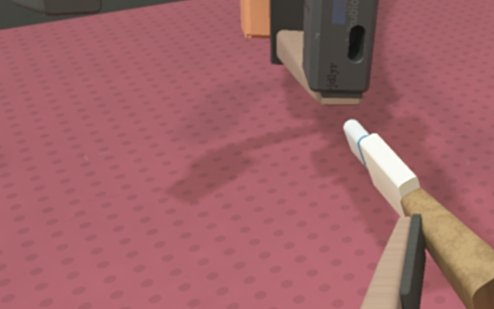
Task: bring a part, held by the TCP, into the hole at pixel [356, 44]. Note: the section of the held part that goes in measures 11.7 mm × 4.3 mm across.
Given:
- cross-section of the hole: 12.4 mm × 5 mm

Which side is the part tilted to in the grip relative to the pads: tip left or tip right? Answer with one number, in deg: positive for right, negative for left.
-35
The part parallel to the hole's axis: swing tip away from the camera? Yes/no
Yes
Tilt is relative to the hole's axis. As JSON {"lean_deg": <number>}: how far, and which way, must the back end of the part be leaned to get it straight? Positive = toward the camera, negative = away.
{"lean_deg": 8}
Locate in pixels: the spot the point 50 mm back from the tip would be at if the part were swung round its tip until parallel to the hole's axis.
(403, 256)
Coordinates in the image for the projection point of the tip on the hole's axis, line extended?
(388, 104)
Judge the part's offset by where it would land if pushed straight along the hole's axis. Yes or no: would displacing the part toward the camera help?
Yes
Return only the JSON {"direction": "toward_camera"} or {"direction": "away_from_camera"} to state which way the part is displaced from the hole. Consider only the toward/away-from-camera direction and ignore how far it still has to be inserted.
{"direction": "away_from_camera"}
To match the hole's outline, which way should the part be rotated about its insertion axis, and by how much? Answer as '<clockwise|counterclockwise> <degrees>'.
clockwise 22
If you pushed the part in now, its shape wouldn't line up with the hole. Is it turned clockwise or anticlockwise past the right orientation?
It's turned anticlockwise past it.
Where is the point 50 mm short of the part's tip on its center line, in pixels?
(453, 249)
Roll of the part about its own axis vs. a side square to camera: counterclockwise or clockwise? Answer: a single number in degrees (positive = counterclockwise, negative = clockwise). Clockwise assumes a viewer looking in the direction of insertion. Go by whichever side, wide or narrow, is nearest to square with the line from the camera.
-17
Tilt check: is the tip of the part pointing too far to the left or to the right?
left
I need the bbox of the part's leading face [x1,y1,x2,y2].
[343, 120, 363, 150]
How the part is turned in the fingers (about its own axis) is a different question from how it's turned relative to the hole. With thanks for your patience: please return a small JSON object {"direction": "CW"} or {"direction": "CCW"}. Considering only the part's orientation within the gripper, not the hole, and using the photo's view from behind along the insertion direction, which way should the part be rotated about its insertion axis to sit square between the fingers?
{"direction": "CW"}
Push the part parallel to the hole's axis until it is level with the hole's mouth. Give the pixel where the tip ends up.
(327, 72)
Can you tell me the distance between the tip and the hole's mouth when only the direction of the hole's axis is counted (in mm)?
38.6 mm
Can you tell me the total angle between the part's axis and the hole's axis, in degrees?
15°
